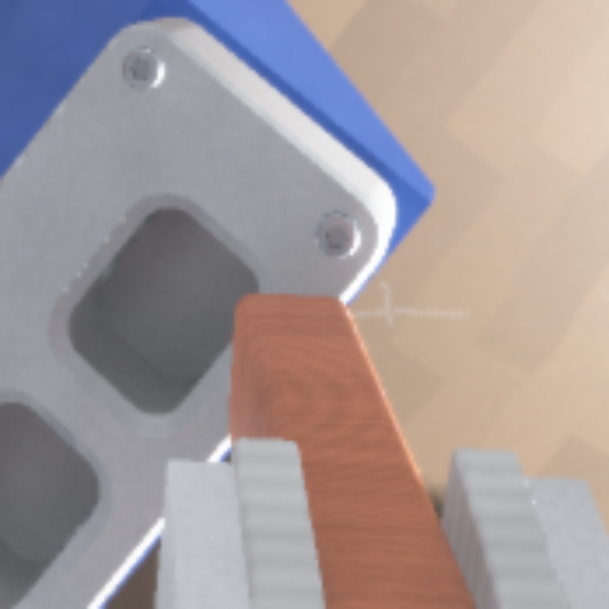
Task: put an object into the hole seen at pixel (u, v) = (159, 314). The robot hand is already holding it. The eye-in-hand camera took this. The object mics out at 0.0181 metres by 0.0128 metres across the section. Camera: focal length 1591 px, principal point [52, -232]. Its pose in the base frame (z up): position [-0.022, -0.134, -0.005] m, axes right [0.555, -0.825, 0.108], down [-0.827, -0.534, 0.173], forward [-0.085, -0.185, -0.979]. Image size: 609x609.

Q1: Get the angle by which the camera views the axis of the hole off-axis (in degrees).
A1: 16.6°
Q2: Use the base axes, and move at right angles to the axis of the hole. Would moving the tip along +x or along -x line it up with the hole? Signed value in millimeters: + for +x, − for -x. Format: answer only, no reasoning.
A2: -6.3
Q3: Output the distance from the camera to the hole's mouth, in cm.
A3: 20.2 cm
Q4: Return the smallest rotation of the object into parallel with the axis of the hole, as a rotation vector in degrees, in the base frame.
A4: [-18, 1, 0]
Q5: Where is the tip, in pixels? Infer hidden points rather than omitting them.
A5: [288, 371]
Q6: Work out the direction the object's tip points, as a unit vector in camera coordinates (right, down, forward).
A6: [0.01, -0.08, 1.00]
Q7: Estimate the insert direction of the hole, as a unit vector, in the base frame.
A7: [-0.03, -0.45, -0.89]
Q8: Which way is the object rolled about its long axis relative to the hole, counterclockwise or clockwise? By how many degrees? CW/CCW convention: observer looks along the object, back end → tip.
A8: counterclockwise, 35.1°
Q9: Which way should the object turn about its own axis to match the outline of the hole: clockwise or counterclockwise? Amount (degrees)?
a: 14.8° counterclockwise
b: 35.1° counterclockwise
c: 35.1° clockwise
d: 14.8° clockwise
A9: c
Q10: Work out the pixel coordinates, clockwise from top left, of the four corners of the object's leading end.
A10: [239, 294], [345, 299], [336, 447], [230, 442]
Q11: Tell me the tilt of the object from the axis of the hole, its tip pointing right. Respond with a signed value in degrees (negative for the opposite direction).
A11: -14.5
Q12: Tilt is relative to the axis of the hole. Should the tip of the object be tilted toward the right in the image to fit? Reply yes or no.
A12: yes
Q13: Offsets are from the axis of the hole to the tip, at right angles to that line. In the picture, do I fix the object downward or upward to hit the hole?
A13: Fix it upward in the picture.
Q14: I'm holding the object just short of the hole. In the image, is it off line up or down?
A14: down
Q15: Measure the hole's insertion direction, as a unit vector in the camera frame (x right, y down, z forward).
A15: [0.26, 0.11, 0.96]
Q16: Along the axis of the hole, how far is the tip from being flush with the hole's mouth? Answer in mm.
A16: 7.2 mm
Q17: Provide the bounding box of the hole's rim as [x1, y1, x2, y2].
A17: [49, 195, 272, 435]
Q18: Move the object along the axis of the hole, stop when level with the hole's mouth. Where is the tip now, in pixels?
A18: [295, 355]
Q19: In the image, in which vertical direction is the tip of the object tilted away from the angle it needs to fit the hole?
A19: Up
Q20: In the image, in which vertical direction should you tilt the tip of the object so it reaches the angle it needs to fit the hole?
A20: Down
